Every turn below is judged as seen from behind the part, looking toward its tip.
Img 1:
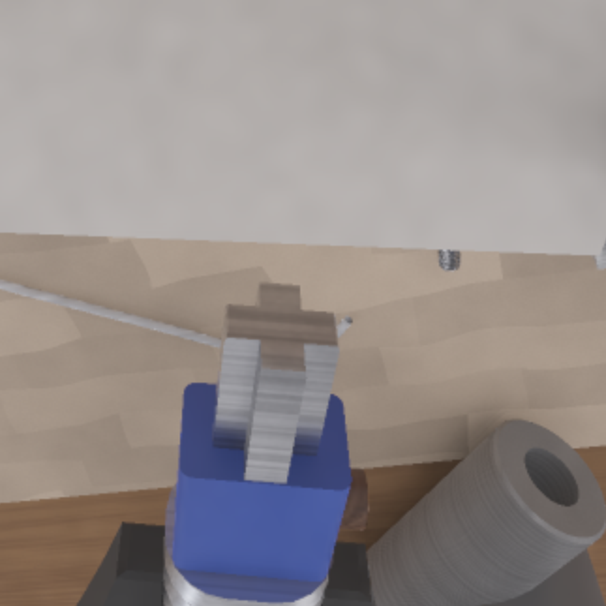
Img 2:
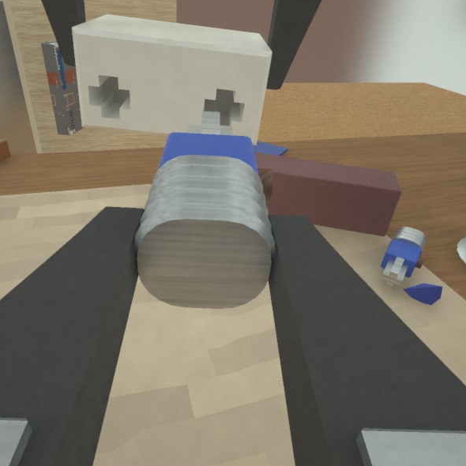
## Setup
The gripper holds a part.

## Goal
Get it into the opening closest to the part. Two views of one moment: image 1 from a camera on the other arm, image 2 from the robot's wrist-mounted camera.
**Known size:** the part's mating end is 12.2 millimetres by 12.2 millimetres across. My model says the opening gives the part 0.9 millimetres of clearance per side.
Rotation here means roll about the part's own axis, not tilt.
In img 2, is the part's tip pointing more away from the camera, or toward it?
Away

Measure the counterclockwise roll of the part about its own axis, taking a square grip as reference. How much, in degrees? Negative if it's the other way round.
0
